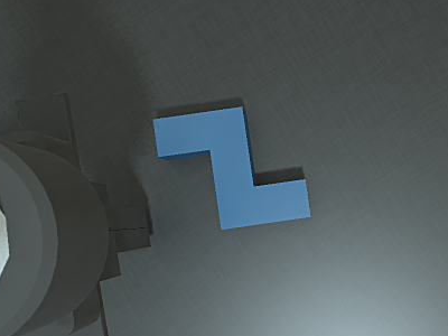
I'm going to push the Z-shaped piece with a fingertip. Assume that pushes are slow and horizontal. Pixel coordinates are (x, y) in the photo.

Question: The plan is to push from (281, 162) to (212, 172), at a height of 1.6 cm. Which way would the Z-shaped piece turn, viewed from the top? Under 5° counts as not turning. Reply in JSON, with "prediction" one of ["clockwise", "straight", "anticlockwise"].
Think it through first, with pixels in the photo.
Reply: In the photo, it goes mostly left.
The center of mass is at (234, 169).
The push's line passes through the center of mass.
Pushing left, through the center of mass, slides it with almost no turn.
Answer: {"prediction": "straight"}
